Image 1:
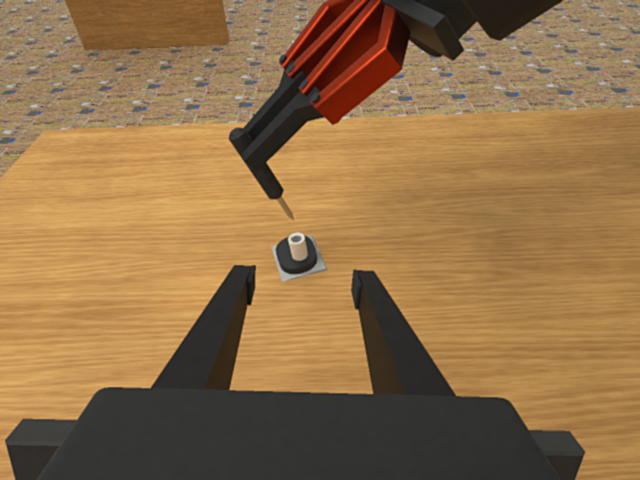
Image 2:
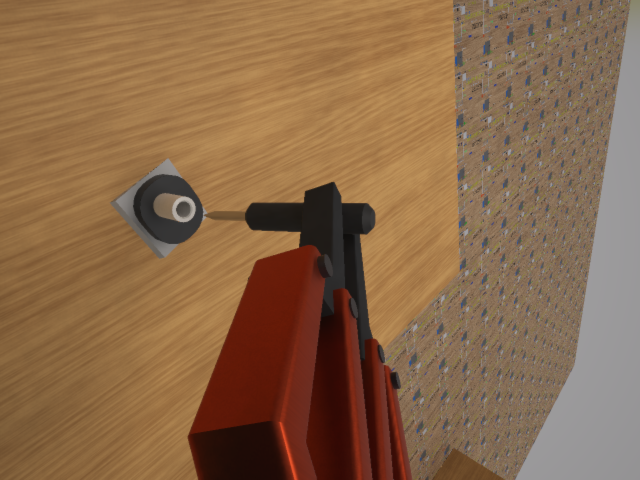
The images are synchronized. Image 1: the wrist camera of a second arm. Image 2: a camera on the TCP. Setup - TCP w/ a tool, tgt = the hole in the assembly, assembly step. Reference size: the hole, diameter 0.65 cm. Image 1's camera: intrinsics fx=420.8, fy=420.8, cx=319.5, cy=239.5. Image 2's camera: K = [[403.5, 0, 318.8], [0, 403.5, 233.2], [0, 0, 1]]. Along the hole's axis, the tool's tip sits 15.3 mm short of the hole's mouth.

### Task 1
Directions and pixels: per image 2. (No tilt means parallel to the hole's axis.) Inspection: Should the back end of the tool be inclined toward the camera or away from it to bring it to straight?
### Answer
The back end should be inclined 16° toward the camera.

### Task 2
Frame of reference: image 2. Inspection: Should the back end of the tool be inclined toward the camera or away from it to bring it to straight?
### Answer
The back end should be inclined 16° toward the camera.

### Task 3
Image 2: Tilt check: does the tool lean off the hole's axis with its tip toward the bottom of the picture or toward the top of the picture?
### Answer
down

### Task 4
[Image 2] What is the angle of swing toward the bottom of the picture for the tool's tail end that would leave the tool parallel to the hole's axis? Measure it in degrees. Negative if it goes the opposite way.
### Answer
9

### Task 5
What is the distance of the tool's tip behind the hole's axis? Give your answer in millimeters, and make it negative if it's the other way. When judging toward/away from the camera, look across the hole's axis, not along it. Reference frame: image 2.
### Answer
-0.8
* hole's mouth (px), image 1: (296, 238)
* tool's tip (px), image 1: (293, 220)
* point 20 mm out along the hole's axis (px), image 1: (291, 214)
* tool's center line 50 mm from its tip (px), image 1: (250, 154)
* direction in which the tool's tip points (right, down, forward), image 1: [0.42, 0.66, 0.62]
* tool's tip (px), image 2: (204, 215)
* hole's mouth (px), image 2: (184, 209)
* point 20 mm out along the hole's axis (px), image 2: (213, 215)
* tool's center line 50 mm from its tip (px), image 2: (327, 218)
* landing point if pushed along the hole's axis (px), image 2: (182, 210)
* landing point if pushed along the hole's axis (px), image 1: (297, 238)
